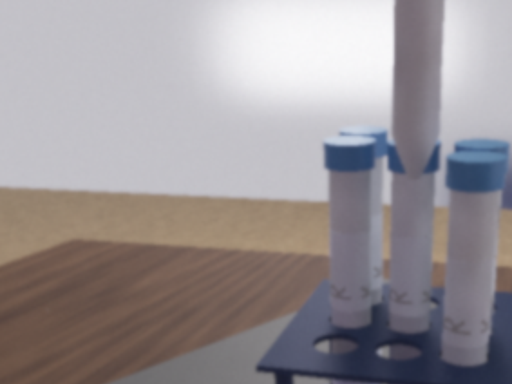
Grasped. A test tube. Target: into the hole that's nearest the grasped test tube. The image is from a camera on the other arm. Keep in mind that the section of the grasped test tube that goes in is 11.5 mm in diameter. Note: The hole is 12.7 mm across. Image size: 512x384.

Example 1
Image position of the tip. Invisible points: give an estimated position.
(414, 178)
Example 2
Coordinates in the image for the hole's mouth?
(399, 348)
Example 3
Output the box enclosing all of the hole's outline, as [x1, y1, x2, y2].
[375, 339, 423, 359]
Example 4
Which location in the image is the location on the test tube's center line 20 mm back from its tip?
(416, 92)
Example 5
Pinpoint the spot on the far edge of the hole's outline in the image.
(399, 339)
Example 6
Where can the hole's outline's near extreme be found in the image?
(398, 359)
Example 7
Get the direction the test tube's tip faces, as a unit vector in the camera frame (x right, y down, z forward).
[0.02, 0.91, 0.40]
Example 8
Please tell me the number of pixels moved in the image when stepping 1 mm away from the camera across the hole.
1.6
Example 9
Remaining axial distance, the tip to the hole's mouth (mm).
45.0 mm
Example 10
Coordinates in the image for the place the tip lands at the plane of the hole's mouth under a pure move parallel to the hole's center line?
(409, 346)
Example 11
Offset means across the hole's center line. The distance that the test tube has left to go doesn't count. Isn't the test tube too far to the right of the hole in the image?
Yes
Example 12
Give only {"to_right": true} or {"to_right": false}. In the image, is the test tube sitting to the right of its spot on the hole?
{"to_right": true}
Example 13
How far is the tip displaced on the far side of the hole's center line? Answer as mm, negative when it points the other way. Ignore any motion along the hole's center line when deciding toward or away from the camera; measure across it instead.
+1.5
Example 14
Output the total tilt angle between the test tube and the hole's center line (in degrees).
1°
